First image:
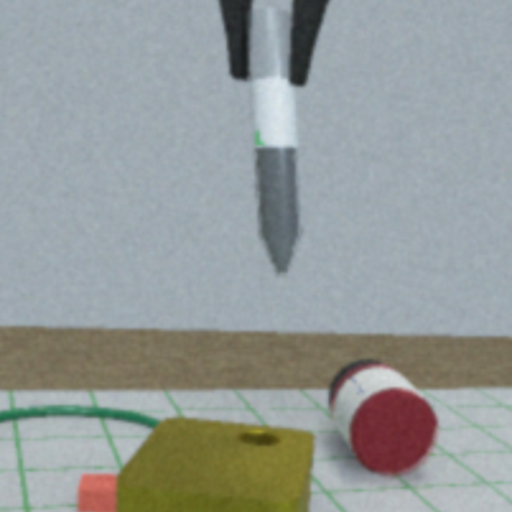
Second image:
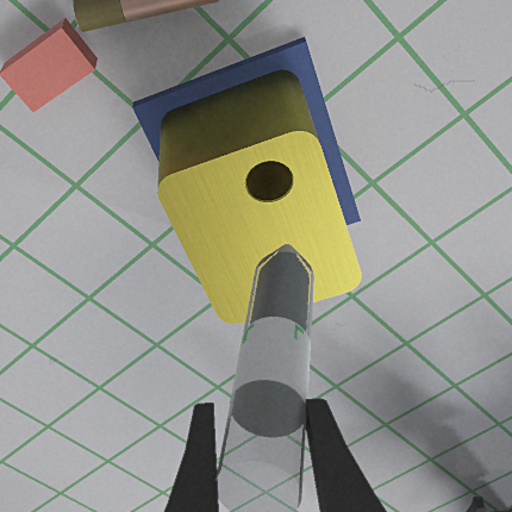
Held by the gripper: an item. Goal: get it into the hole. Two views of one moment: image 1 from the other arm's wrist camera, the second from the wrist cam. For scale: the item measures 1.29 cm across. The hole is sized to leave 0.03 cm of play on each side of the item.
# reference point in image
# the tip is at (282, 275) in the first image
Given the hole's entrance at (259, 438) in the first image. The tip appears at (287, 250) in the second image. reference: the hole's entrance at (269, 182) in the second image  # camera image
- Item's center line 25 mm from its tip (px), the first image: (277, 187)
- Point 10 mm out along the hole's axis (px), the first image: (260, 407)
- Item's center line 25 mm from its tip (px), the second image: (279, 312)
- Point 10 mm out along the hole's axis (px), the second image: (272, 200)
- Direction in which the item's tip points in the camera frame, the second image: [0.19, -0.52, 0.83]
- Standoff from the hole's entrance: 48.5 mm
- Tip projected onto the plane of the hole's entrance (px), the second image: (267, 148)
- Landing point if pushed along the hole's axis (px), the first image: (272, 428)

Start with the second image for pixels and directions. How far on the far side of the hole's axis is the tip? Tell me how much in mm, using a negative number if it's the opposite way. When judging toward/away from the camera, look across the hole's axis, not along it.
-11.3

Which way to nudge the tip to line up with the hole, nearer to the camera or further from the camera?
Further

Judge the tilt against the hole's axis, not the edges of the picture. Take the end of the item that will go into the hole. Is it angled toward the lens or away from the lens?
Away from the lens

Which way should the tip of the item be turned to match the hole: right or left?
Left

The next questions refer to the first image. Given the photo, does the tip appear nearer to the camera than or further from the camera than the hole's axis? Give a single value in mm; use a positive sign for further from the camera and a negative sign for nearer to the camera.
10.6
